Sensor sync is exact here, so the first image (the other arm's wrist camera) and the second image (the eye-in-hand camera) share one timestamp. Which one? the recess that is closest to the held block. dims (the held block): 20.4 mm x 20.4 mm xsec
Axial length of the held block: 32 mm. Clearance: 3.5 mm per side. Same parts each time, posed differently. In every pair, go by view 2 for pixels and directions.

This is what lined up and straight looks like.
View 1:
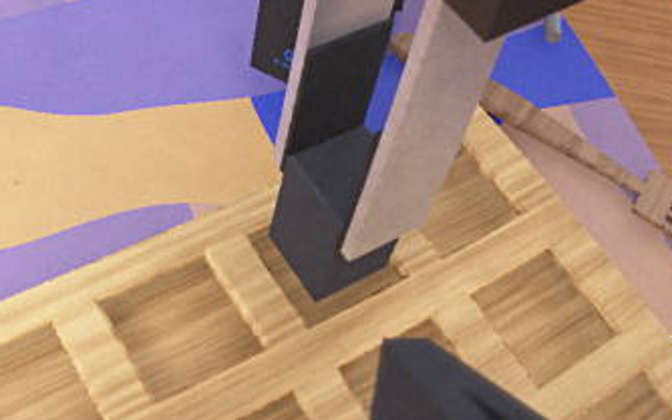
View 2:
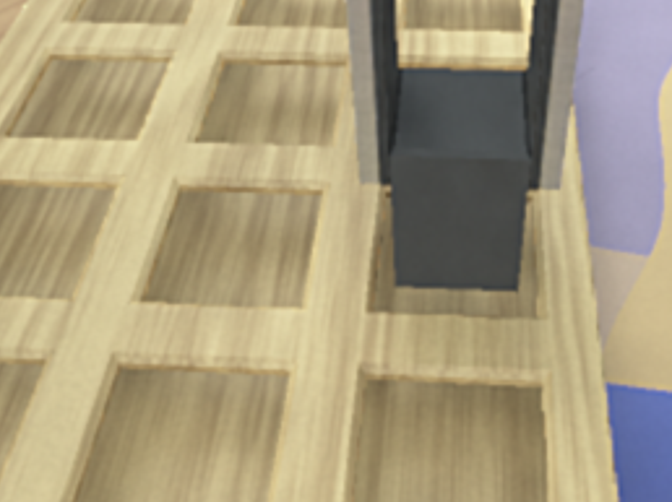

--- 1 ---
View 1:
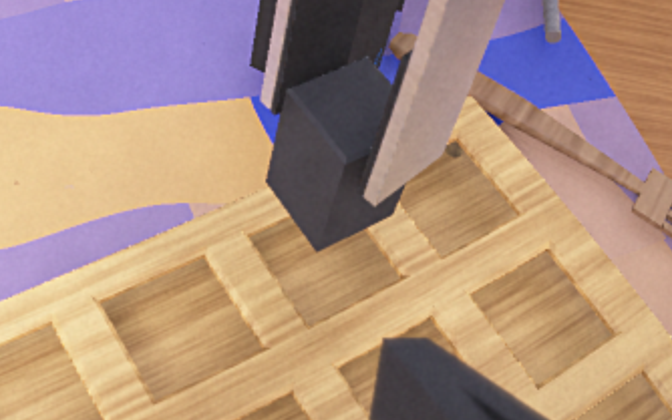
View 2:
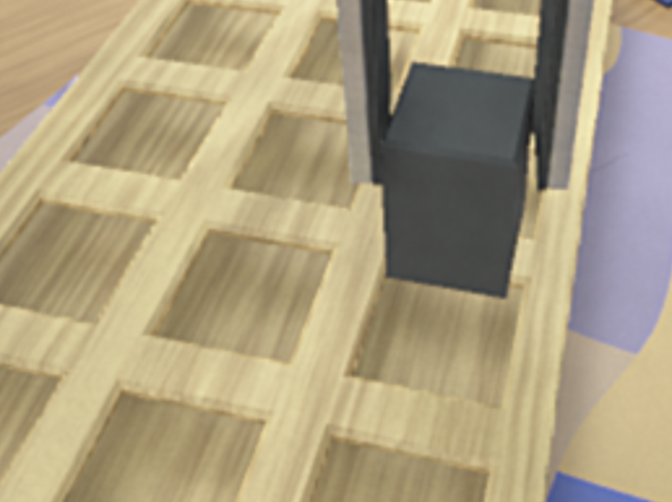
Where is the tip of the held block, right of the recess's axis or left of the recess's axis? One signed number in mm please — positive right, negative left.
2.6

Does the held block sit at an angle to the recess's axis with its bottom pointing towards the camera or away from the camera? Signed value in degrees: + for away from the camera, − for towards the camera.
0

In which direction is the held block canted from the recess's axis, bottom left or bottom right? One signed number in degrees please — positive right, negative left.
0

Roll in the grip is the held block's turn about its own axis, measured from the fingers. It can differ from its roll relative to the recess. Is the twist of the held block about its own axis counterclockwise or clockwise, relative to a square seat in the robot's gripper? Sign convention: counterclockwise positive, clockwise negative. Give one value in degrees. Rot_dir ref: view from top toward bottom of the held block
-10

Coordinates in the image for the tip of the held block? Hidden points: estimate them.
(457, 245)

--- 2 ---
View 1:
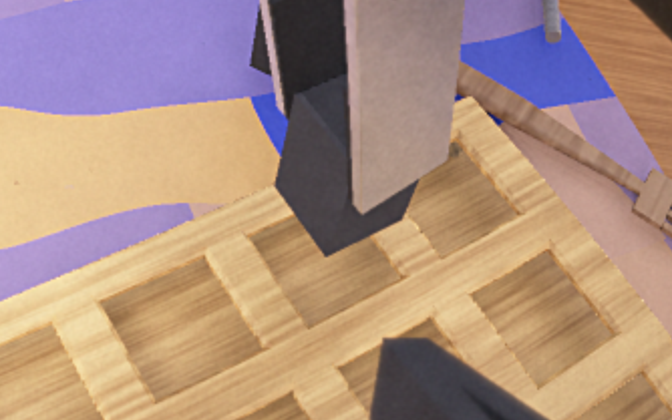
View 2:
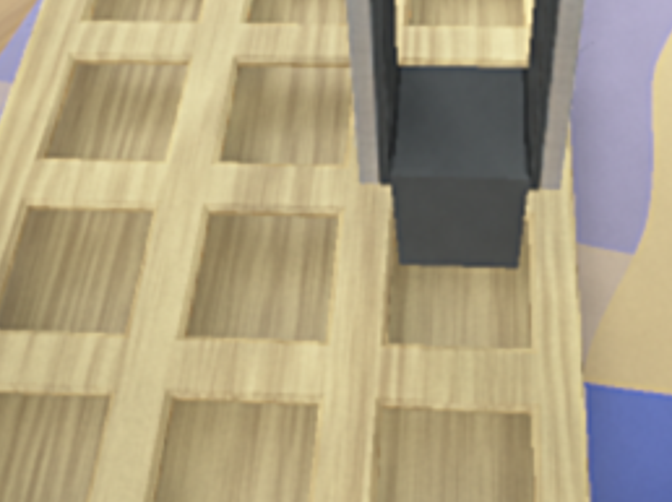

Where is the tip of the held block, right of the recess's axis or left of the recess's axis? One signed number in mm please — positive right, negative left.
-0.2

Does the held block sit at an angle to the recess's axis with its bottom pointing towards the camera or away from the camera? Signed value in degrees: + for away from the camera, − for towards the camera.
0

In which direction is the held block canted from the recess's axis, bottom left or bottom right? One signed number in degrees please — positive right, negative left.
0

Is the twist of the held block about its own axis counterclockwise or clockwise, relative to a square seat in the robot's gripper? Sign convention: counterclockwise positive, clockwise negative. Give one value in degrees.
0

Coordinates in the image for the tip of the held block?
(460, 216)

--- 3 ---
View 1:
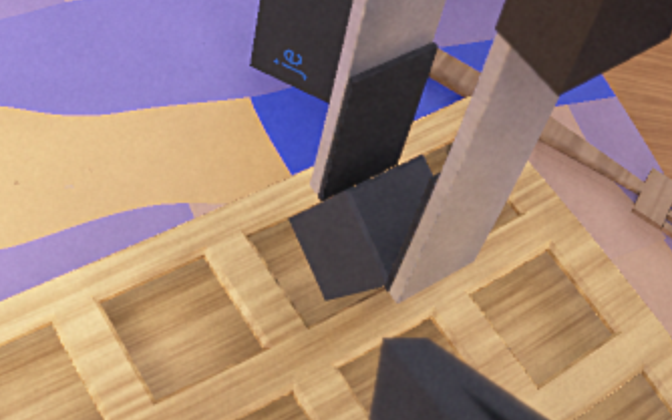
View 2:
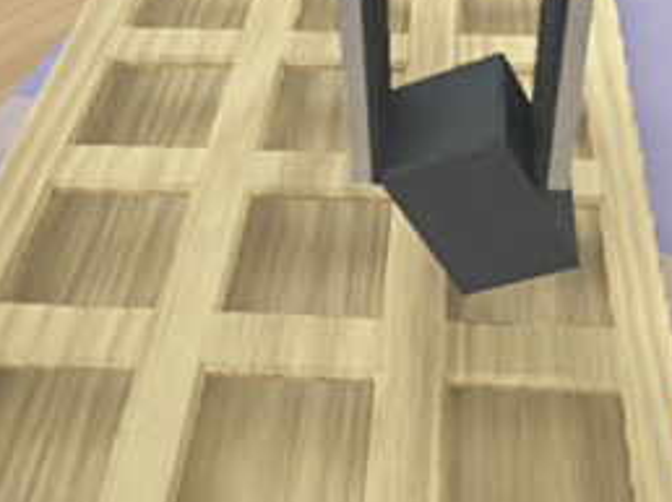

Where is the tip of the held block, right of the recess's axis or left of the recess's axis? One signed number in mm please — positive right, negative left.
-2.0

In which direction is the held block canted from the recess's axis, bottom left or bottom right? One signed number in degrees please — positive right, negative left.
26

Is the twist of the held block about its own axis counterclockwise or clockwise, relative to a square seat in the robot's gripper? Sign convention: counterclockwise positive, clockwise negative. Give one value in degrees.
0

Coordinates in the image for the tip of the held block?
(520, 236)

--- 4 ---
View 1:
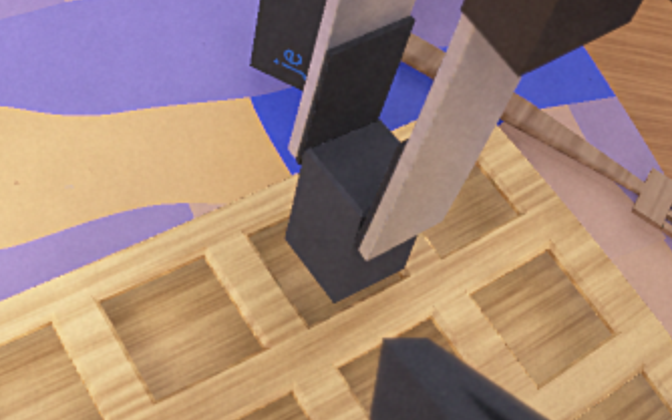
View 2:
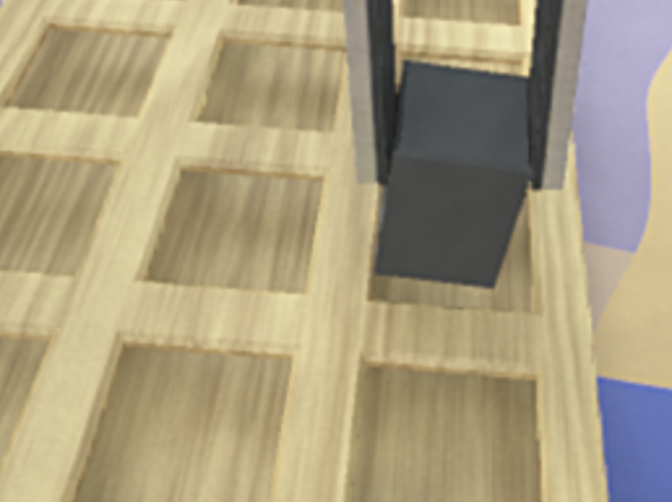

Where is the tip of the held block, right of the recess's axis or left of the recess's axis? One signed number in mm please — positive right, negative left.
-3.6

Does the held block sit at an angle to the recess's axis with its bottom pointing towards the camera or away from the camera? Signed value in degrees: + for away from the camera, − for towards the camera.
2

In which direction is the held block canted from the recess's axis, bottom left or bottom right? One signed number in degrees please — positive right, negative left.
-4

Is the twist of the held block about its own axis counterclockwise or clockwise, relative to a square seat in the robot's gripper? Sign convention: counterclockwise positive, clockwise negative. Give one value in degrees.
0

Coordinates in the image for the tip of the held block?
(436, 235)
